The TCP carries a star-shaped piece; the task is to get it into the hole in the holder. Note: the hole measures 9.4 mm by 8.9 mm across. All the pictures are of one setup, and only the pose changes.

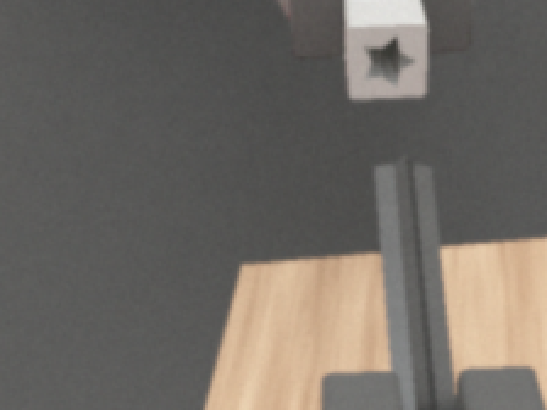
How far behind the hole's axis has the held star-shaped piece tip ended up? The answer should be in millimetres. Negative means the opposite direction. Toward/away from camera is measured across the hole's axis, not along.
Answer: 5.2
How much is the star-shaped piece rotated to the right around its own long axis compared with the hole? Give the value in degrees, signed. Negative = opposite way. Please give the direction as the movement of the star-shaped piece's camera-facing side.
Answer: -13
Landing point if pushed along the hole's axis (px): (388, 91)
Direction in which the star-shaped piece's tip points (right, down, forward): [-0.04, -0.90, 0.43]
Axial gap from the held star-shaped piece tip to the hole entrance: 28.4 mm

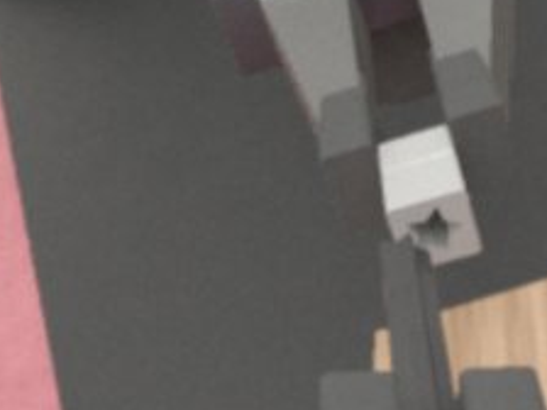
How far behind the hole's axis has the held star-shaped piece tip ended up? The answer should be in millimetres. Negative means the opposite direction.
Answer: 0.0
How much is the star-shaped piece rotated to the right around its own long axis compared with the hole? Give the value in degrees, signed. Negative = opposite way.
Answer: 14
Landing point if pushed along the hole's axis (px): (400, 238)
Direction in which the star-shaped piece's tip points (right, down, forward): [0.00, -0.62, 0.79]
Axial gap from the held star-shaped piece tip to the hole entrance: 4.4 mm

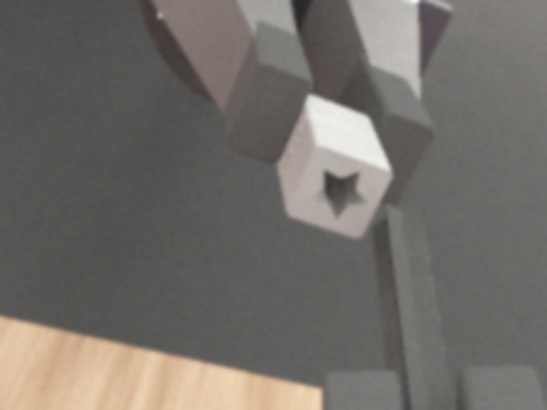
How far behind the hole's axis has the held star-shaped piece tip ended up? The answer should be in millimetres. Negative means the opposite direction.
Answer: 7.0
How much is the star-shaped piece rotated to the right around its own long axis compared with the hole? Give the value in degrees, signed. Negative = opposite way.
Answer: -2
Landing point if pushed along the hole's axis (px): (396, 214)
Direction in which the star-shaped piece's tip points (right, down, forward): [-0.03, -0.74, 0.67]
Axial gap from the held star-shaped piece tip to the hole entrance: 2.6 mm

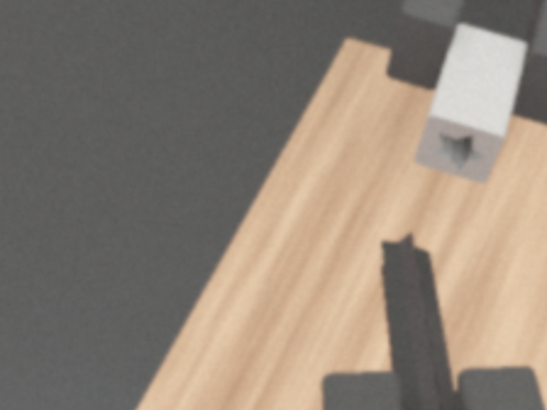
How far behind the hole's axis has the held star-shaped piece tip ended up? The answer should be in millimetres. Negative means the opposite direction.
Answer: 3.5
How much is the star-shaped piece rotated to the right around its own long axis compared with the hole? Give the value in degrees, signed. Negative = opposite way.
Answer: -12
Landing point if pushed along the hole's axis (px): (431, 157)
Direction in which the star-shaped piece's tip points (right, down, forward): [0.00, -0.62, 0.79]
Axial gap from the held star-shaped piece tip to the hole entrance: 21.3 mm
